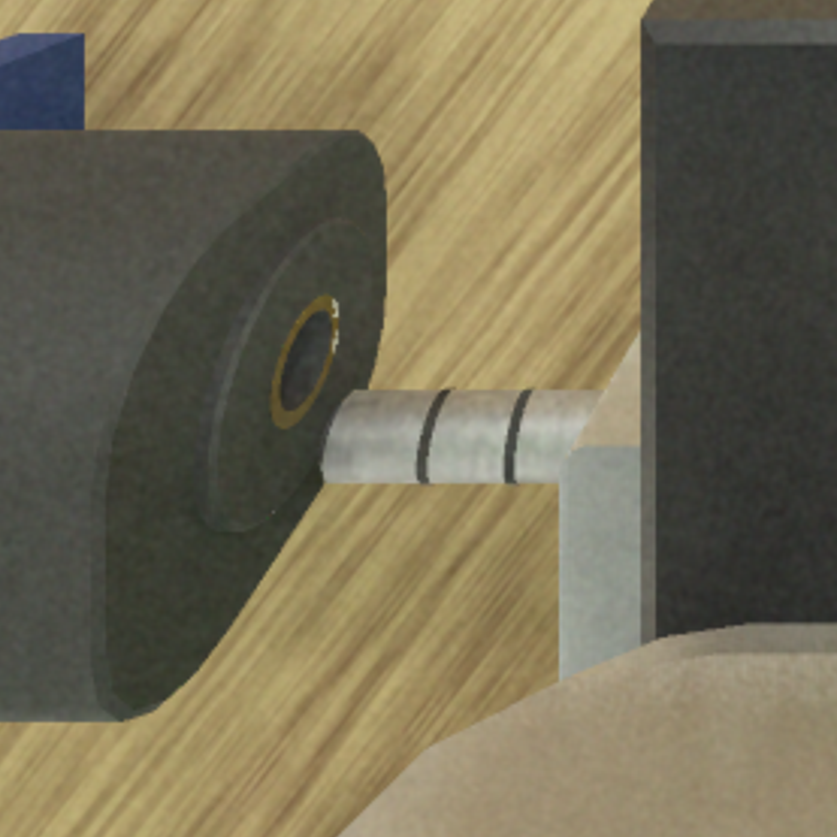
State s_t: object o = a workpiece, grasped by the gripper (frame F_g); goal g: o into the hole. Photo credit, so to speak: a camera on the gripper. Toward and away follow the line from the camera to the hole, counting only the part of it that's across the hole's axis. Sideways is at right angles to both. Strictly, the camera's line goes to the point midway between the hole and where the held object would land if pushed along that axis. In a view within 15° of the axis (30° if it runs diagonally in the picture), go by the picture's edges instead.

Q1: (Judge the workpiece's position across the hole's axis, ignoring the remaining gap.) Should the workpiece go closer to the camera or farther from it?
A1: Closer
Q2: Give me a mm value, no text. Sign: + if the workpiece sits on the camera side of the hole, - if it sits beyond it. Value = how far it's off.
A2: -9
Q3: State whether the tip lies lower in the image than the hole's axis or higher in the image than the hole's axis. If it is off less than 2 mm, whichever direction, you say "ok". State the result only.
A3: lower
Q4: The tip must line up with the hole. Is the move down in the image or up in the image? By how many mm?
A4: 5 mm up
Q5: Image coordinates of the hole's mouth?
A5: (306, 359)
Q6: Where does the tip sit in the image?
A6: (334, 435)
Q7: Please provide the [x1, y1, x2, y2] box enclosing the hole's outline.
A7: [279, 309, 331, 411]
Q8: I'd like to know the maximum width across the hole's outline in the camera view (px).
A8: 108
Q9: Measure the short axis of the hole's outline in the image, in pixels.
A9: 38
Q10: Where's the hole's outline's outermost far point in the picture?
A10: (325, 360)
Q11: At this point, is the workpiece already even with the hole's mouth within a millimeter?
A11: yes
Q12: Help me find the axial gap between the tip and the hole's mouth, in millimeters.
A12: 0
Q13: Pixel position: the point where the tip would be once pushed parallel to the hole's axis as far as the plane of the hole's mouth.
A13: (332, 435)
